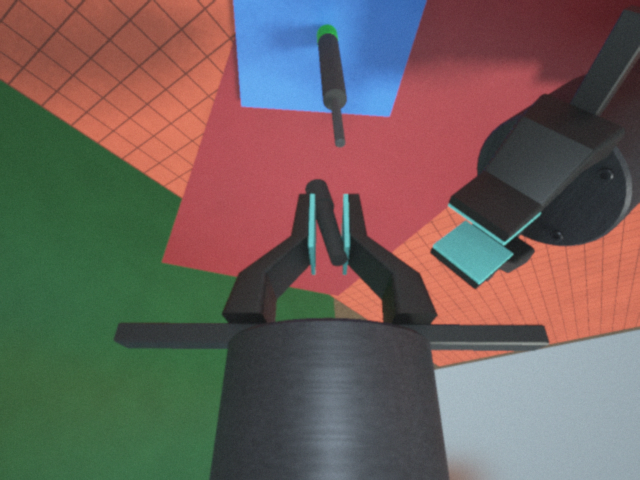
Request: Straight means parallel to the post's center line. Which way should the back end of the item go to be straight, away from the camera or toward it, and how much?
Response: Away from the camera, 11 degrees.
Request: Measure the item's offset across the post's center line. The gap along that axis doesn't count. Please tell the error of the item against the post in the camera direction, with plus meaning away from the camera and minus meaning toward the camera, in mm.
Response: -4.2 mm
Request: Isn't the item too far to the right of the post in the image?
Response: No
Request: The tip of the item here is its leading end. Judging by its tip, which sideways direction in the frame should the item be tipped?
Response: Right
